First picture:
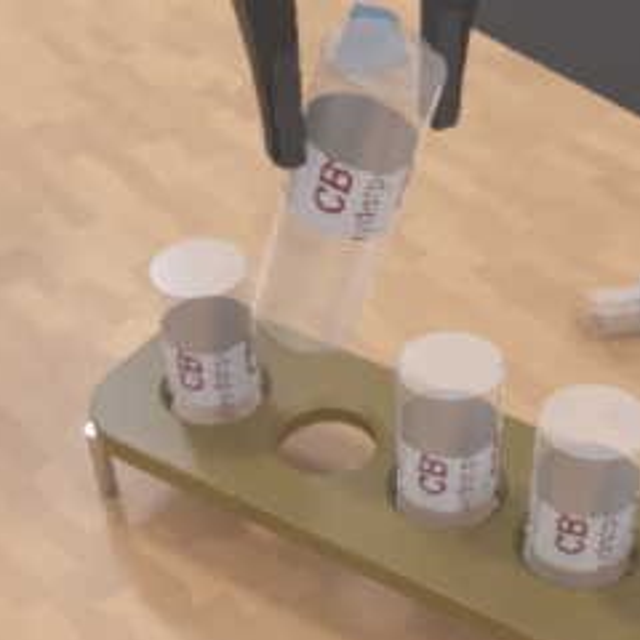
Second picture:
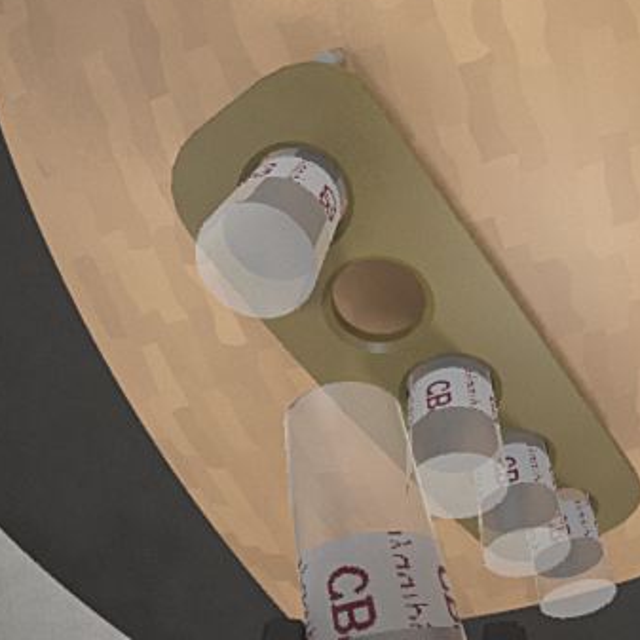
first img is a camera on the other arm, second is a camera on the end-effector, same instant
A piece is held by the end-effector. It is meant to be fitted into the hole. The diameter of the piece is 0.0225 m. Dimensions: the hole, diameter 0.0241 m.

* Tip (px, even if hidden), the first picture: (304, 317)
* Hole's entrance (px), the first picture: (326, 434)
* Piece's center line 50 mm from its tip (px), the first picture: (365, 118)
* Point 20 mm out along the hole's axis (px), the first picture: (322, 367)
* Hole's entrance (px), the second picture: (377, 306)
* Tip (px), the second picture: (342, 416)
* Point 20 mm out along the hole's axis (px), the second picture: (371, 351)
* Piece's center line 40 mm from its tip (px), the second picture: (379, 609)
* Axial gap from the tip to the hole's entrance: 37.6 mm
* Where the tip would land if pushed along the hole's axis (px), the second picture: (359, 319)
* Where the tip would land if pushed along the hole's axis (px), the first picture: (313, 449)
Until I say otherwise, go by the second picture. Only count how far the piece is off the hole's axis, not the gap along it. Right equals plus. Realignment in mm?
3.9 mm
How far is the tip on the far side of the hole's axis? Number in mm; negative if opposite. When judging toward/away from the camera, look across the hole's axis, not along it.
+4.5
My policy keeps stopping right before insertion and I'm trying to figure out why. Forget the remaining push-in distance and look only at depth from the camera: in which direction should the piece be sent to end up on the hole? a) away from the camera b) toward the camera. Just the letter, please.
b
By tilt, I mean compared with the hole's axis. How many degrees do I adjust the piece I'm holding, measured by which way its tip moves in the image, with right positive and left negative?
15°
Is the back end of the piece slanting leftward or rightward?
It slants rightward.
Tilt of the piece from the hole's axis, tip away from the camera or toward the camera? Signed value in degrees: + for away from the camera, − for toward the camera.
-10
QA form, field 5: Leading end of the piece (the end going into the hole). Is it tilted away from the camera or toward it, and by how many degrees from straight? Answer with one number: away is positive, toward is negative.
-10°
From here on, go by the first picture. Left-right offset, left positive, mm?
3.2 mm
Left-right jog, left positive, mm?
-3.2 mm
